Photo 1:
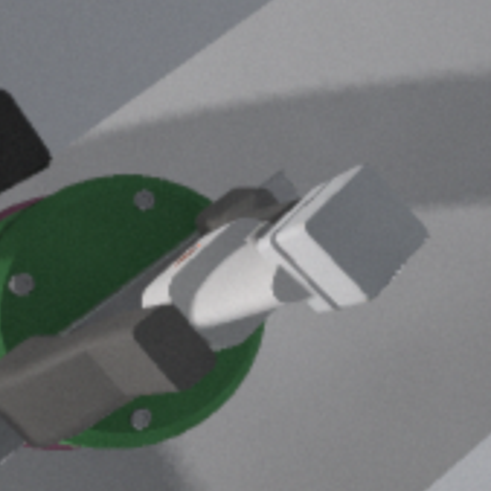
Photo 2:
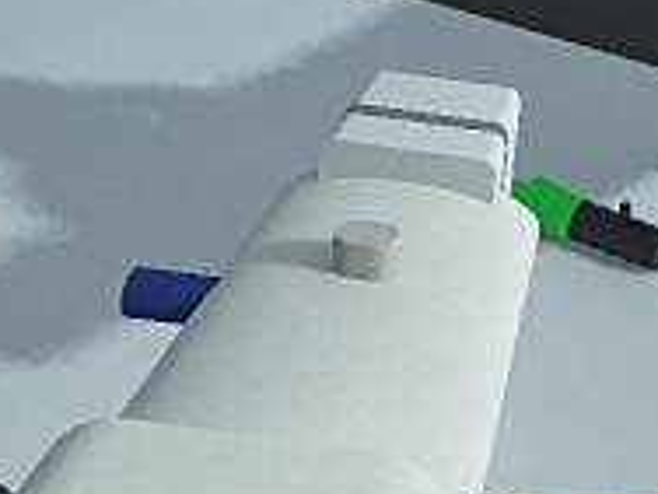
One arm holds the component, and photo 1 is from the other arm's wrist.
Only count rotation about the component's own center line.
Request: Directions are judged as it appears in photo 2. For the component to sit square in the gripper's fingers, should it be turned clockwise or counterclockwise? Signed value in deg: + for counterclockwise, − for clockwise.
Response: 5
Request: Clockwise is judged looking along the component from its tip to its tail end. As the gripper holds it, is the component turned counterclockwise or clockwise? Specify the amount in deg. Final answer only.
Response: Counterclockwise, 5°
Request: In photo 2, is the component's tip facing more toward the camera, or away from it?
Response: Away
